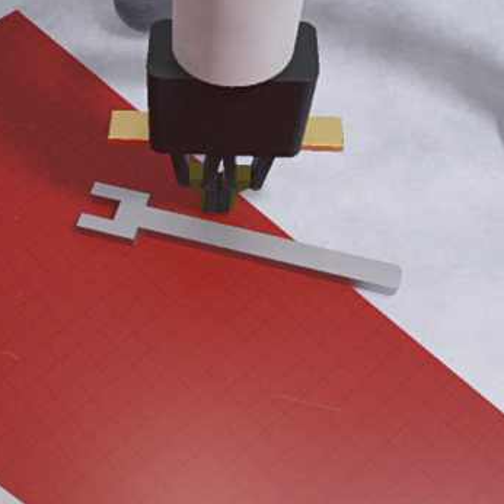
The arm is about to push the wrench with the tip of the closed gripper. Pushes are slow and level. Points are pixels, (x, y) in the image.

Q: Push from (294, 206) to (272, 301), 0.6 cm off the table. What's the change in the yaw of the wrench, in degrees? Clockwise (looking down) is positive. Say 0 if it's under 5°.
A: 29
